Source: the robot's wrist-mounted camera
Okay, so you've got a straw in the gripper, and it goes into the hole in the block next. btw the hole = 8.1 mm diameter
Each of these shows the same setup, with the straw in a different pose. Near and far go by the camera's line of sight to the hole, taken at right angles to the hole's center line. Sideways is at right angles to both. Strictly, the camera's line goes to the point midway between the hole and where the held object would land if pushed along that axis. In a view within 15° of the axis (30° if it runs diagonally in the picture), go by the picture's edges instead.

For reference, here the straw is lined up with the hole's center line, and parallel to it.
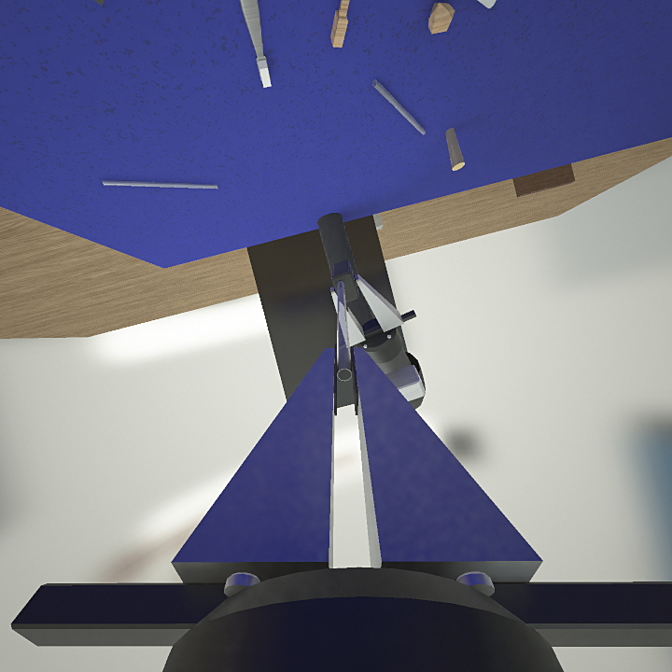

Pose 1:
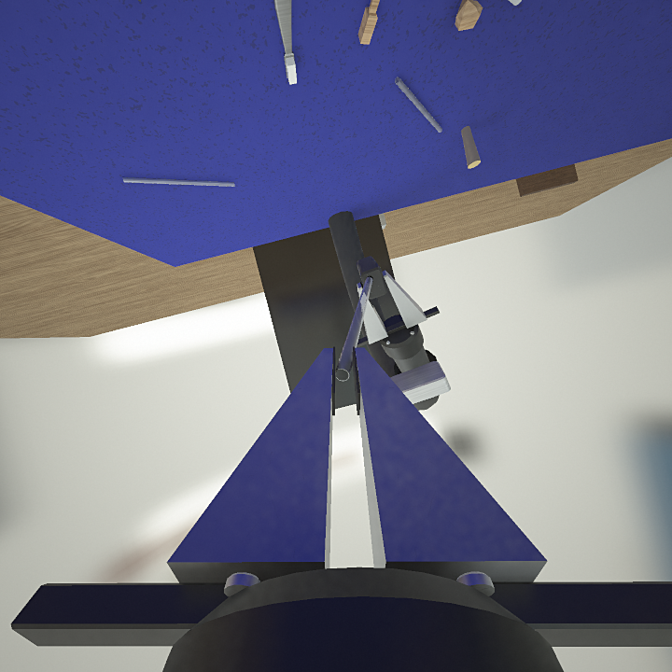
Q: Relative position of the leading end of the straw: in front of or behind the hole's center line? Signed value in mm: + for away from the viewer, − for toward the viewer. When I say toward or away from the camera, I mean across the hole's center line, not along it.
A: -1.2

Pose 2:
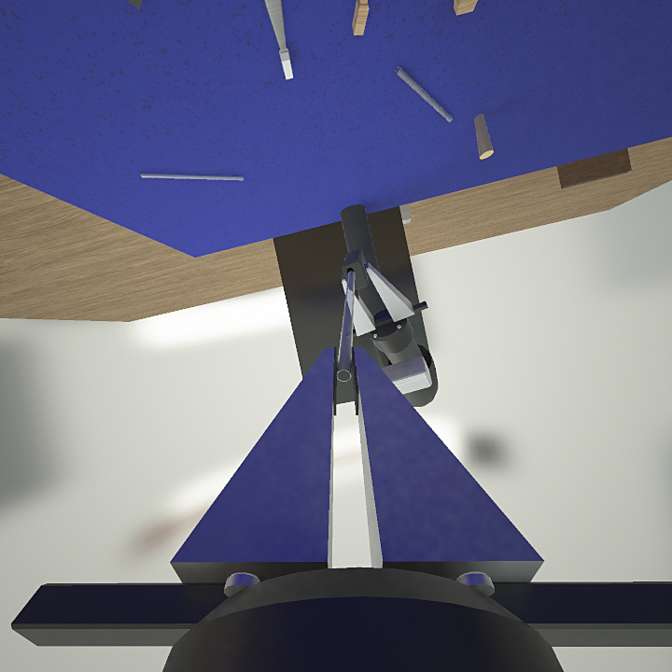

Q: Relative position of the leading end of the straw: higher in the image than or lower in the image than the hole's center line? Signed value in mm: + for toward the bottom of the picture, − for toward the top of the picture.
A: -0.3

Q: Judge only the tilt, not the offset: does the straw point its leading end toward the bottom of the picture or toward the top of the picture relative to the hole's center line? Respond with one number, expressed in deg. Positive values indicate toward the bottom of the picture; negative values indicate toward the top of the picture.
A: -3
